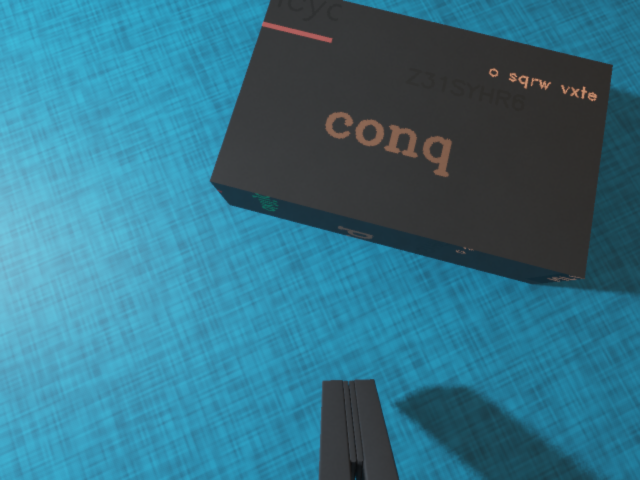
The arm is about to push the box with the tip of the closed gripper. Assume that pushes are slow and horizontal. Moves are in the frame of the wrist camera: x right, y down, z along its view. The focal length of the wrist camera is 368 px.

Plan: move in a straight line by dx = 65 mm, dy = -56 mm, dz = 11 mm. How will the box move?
It slides, and turns counterclockwise by about 15° (seen from above).

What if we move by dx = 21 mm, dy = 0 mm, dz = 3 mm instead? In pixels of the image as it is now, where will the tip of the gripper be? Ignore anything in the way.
(410, 387)
